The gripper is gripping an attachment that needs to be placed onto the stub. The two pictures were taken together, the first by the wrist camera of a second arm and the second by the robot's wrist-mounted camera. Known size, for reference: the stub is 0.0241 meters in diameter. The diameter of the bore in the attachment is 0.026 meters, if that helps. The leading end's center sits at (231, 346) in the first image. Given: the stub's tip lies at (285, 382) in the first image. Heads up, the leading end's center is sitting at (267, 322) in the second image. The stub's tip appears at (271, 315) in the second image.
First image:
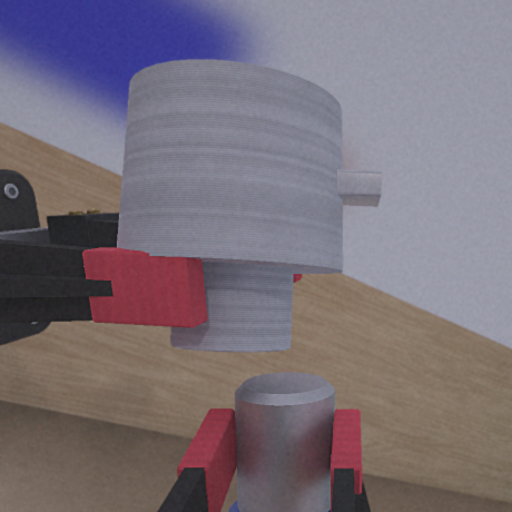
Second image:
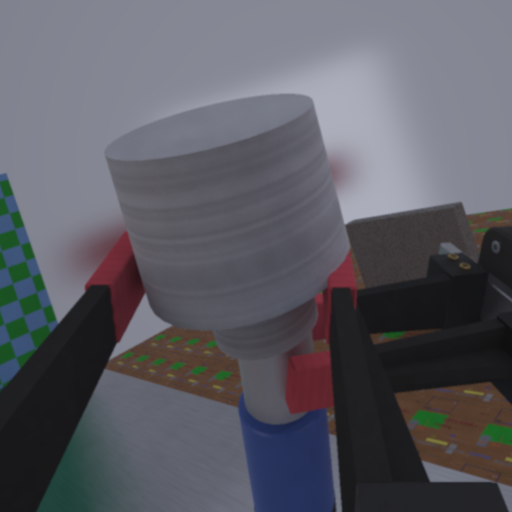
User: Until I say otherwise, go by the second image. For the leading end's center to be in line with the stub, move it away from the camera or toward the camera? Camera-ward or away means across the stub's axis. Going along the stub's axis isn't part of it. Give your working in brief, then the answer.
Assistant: The second image: leading end at (267, 322), stub at (271, 315)
The first image: leading end at (231, 346), stub at (285, 382)
Let g be the gap along the axis, d the offset away from the second image's camera, and s the offset to the right in the second image
s ≈ -1.5 mm
In the second image it looks -1.6 mm out along the axis: 0.81 g + 0.59 d = -1.6
In the first image it looks -12.8 mm across the axis (right is positive): 0.96 d - 0.28 s = -12.8
Solving: g = 8.1 mm, d = -13.8 mm
Answer: Away
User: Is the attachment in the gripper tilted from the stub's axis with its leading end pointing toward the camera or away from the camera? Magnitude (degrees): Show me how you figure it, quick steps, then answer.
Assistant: If it were straight, the attachment would be seen about 53° from end-on
It's seen about 55° from end-on
Its rear end leans 55 - 53 = 2° away from the camera, so its leading end points toward the camera
Answer: Toward, 2°
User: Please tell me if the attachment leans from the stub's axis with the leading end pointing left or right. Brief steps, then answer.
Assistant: Leading end at (267, 322)
50 mm back along its center line: (220, 154)
If it were straight, that would be at (244, 150)
The difference has a component of 24.3 px left
At about 4.17 px/mm, that's 24.3 / 4.17 = 5.8 mm
Its rear end leans asin(5.8 / 50) = 7° that way, so its leading end points right
Answer: Right
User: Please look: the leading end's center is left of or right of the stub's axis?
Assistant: Left
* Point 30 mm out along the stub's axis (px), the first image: (283, 257)
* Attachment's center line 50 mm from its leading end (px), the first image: (239, 140)
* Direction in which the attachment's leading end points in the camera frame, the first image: [-0.04, 1.00, 0.04]
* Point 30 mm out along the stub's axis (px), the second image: (260, 228)
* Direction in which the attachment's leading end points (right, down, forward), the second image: [0.20, 0.93, 0.31]
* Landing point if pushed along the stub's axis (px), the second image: (270, 346)
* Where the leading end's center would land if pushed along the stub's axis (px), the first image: (232, 378)
